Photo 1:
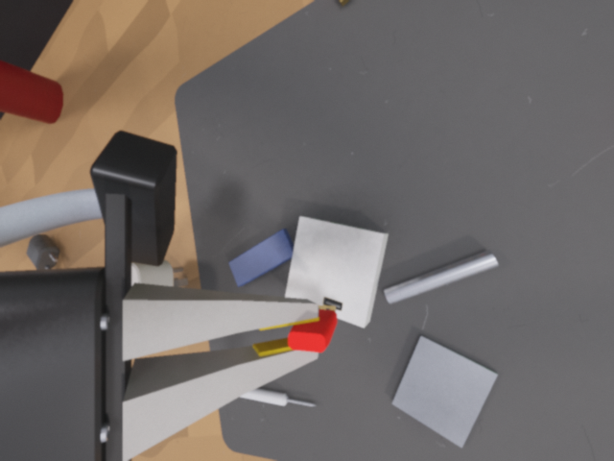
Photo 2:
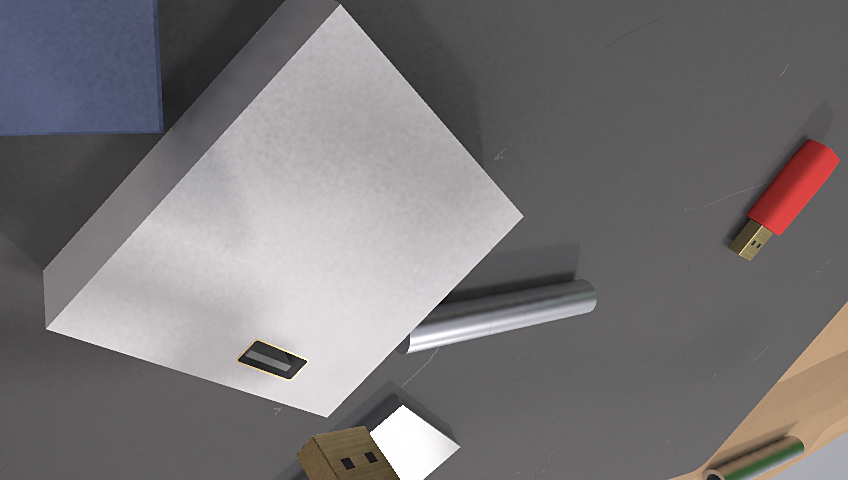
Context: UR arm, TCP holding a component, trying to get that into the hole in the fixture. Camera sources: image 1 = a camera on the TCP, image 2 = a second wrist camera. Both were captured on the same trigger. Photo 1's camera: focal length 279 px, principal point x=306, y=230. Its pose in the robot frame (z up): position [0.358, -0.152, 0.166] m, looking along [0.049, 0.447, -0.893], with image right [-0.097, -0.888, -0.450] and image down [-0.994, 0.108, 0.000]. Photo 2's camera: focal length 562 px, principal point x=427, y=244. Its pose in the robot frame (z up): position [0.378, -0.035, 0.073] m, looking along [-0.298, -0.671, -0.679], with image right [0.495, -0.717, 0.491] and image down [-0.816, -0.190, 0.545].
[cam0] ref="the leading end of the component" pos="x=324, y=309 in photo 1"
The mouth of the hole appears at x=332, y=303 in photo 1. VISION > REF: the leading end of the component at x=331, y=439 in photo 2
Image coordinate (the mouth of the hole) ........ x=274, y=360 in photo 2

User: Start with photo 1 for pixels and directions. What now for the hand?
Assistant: Tilt the component's back end 12.6° left and 2.9° up in the image, pivoting on its tip. Twist it 11.7° clockwise, as seen from its back end. Shift the component 2.7 mm left and 1.5 mm down in the image. Then slide it straight in.
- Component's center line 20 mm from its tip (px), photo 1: x=317, y=322
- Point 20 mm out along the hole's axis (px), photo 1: x=319, y=312
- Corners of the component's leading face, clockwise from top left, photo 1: x=314, y=304, x=335, y=306, x=335, y=314, x=314, y=312
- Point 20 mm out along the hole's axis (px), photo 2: x=315, y=453
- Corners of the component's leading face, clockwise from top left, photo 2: x=311, y=434, x=364, y=424, x=348, y=443, x=294, y=455
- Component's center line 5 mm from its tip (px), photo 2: x=348, y=466
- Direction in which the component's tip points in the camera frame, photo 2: [-0.59, -0.63, 0.50]
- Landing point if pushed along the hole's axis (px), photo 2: x=291, y=356
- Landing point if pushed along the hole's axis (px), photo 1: x=336, y=301
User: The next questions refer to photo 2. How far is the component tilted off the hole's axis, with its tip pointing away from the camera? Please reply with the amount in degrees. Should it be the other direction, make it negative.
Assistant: -11.3
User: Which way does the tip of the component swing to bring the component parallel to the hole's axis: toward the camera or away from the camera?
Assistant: Away
